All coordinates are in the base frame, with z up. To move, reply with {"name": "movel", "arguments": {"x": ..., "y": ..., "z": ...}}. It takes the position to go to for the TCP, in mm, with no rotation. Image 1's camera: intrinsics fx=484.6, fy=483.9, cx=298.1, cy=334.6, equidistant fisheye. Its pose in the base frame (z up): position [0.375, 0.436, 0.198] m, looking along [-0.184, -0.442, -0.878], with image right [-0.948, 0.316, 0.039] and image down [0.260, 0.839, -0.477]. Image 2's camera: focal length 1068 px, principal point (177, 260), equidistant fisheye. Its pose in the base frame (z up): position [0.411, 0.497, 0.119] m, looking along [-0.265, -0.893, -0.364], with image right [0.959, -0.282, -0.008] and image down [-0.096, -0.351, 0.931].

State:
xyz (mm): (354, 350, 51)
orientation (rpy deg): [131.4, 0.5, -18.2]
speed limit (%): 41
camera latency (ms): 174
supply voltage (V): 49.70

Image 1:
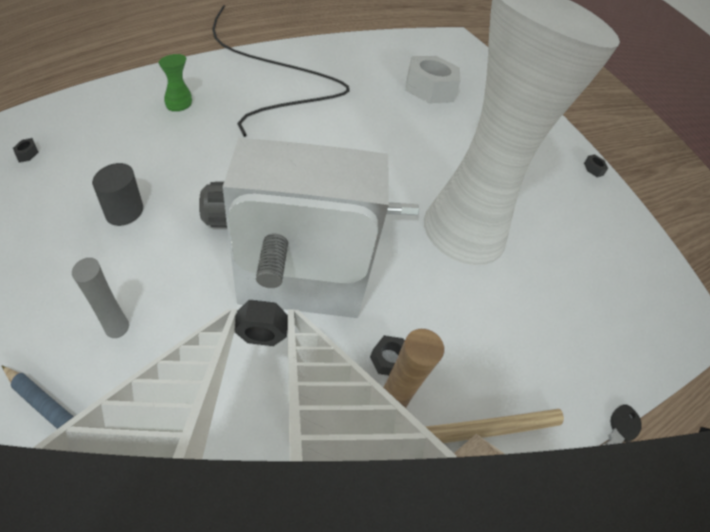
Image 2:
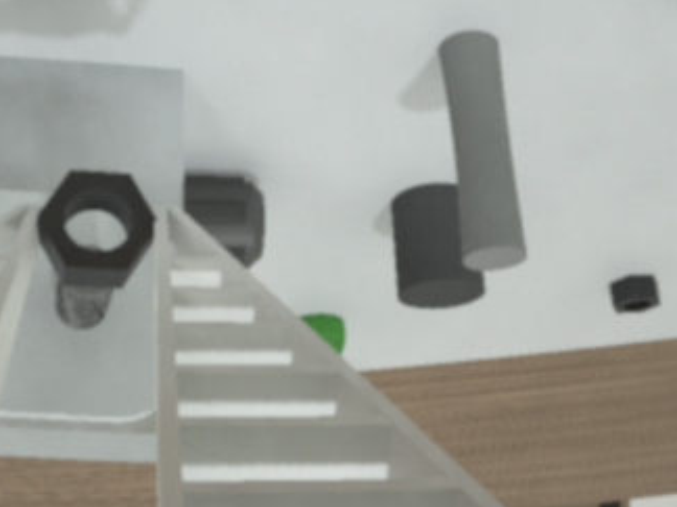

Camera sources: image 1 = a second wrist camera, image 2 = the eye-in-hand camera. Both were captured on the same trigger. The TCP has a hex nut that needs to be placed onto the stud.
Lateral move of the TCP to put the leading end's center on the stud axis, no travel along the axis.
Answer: {"name": "movel", "arguments": {"x": 354, "y": 350, "z": 51}}
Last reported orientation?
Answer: [131.4, 0.5, -18.2]
